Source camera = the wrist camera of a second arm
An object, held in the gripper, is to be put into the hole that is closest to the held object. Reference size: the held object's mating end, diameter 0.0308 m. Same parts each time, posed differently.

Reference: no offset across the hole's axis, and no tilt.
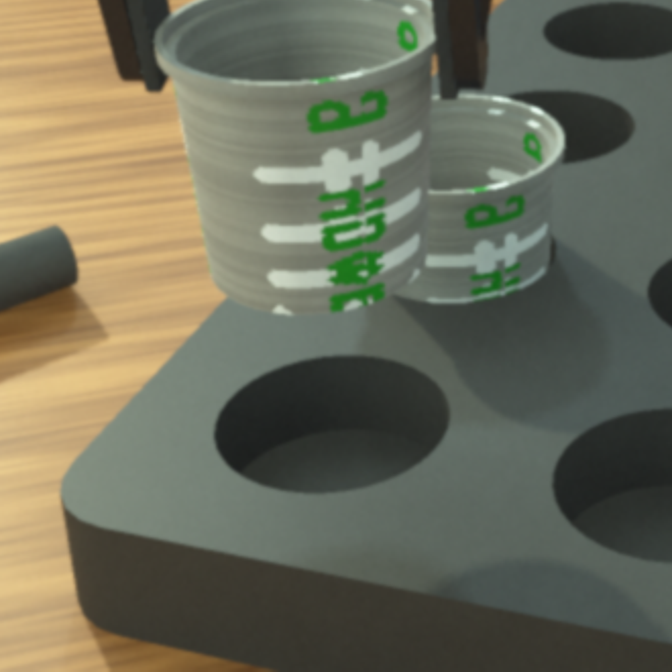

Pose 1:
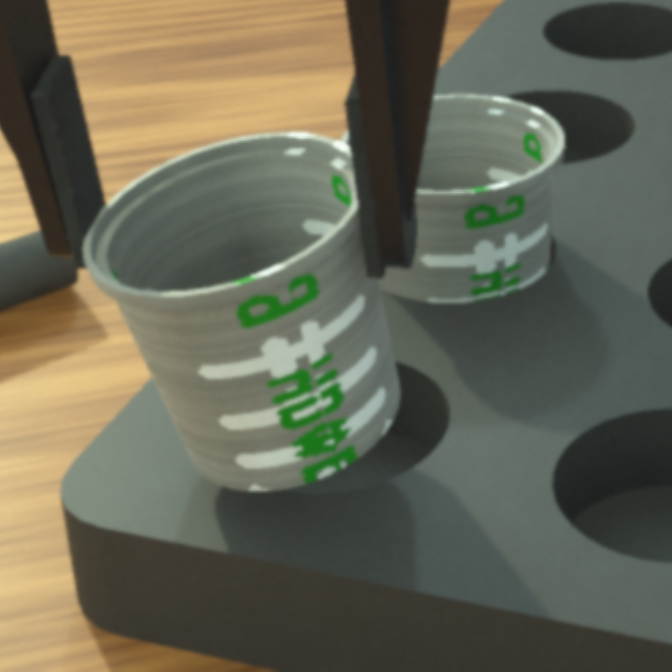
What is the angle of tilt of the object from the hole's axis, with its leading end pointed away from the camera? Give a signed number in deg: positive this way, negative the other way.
3
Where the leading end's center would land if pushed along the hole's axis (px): [298, 458]
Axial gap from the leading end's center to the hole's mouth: 7 mm

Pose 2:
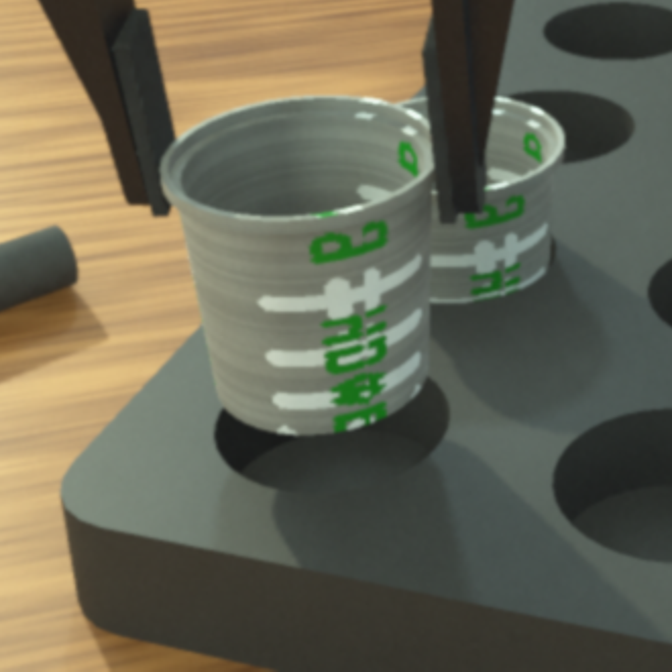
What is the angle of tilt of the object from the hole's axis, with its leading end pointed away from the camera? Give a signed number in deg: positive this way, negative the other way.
0
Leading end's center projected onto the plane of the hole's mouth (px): [327, 428]
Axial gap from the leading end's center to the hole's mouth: 10 mm

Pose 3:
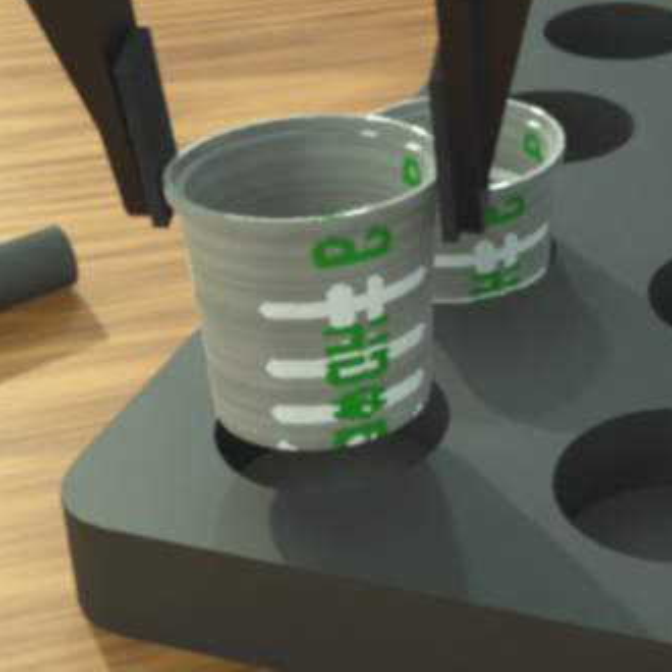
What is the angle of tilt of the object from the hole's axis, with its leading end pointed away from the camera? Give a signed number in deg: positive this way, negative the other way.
-4
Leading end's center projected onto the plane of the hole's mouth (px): [328, 445]
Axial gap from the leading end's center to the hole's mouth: 9 mm

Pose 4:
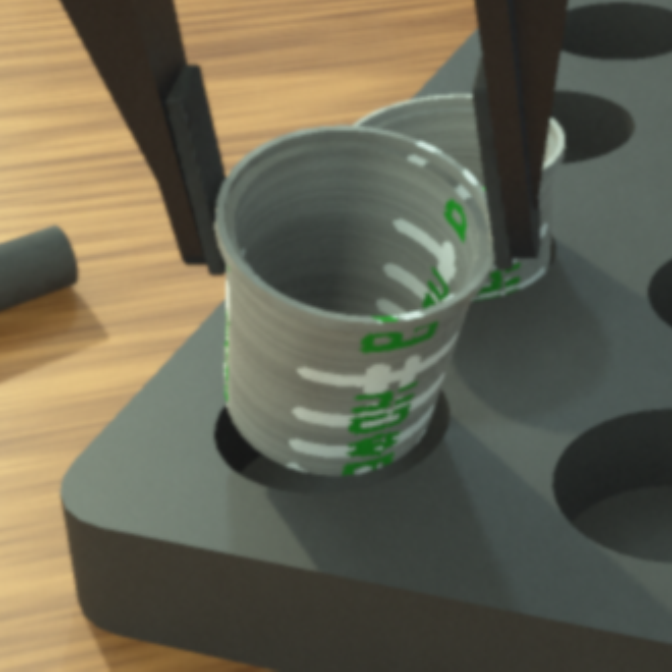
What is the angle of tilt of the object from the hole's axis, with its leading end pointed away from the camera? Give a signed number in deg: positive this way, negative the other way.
16
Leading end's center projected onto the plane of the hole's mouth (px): [333, 419]
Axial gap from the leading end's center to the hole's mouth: 5 mm
